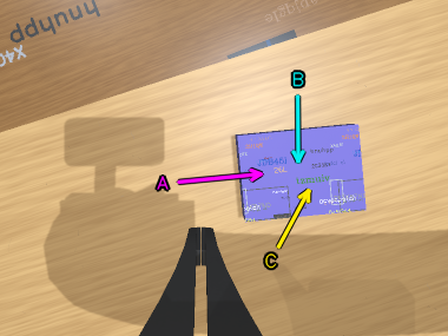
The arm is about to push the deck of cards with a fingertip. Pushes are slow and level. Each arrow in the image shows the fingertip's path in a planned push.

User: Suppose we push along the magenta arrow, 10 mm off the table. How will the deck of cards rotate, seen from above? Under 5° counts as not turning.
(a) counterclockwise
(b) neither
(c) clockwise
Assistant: b
